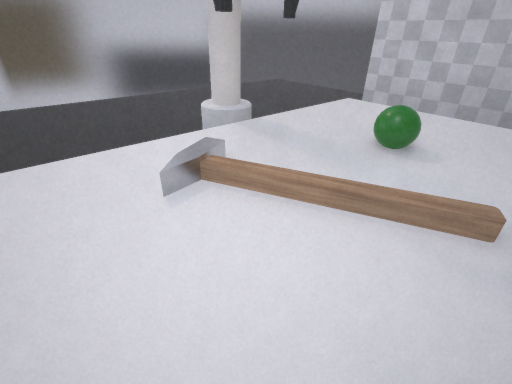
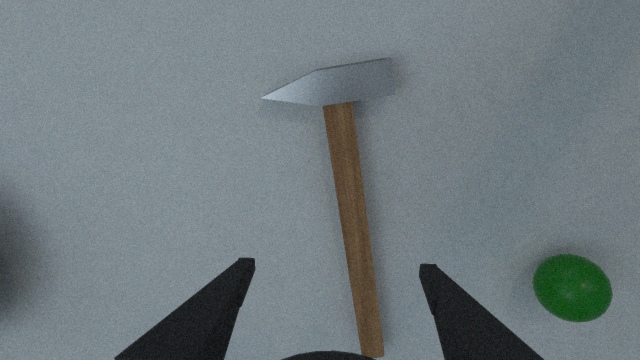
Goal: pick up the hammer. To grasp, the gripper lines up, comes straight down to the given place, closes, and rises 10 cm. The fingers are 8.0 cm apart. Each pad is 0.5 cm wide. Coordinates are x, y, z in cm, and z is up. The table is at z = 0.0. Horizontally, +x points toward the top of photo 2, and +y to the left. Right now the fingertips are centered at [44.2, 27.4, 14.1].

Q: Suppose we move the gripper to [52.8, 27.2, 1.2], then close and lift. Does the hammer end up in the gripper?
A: No

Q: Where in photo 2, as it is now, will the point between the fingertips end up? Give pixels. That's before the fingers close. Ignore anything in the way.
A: [342, 66]

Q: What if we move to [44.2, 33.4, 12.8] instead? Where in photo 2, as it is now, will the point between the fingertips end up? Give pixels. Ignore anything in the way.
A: [222, 249]

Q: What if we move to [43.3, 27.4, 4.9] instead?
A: [337, 205]
